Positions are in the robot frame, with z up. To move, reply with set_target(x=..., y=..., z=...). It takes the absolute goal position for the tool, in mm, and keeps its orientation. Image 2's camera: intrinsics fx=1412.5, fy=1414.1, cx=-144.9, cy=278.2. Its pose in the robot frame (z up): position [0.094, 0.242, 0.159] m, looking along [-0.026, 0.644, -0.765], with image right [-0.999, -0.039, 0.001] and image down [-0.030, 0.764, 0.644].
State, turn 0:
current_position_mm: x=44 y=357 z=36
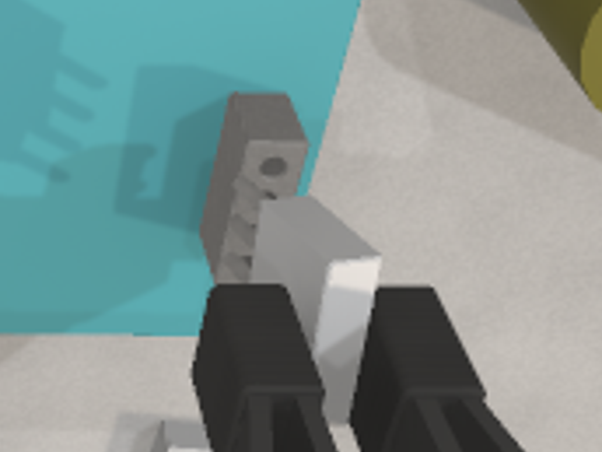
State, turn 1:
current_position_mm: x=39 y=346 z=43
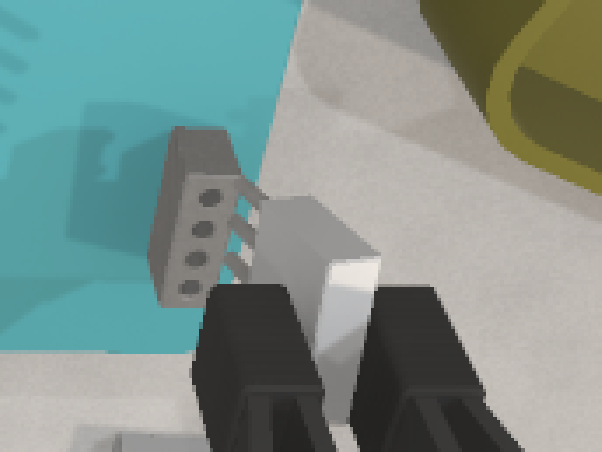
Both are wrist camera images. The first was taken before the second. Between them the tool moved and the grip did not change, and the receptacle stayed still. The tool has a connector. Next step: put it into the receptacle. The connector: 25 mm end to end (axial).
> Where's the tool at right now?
x=39 y=346 z=43
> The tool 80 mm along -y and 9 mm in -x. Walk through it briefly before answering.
Now at x=39 y=346 z=43
Move by x=-9 y=-80 z=0
x: 39 - 9 = 30
y: 346 - 80 = 266
z: 43 + 0 = 43
Answer: set_target(x=30, y=266, z=43)
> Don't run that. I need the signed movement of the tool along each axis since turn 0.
x=-5 y=-11 z=7
